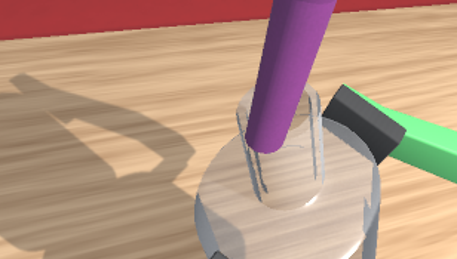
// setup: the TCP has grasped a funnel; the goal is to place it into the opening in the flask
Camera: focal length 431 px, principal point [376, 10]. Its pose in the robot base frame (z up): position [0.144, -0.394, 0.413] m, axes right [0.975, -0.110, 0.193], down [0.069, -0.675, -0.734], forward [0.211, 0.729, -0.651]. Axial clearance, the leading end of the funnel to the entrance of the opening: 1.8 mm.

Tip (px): [265, 137]
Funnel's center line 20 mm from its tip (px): [282, 78]
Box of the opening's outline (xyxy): [245, 83, 311, 133]
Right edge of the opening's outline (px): [311, 100]
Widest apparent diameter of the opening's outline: 66 px
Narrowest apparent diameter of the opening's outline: 49 px
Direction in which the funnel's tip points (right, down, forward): [-0.32, 0.79, 0.52]
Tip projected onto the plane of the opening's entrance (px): [265, 141]
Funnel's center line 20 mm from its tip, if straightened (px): [254, 78]
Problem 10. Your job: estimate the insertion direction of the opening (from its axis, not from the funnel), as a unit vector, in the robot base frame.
[0.14, -0.10, -0.98]
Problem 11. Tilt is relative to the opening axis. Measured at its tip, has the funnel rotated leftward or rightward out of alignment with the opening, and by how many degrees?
Leftward, 17°
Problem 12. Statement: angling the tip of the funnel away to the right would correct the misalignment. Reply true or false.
true
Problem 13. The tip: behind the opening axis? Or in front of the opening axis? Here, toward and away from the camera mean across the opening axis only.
In front
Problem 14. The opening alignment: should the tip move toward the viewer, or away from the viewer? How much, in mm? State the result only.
9.9 mm away
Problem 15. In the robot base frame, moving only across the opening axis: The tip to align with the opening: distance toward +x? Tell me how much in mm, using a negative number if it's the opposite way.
2.6
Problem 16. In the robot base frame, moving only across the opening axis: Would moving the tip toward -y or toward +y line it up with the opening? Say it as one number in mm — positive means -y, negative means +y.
-10.5
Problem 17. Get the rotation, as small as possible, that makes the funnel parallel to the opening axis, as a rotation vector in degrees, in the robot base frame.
[2, -17, 2]
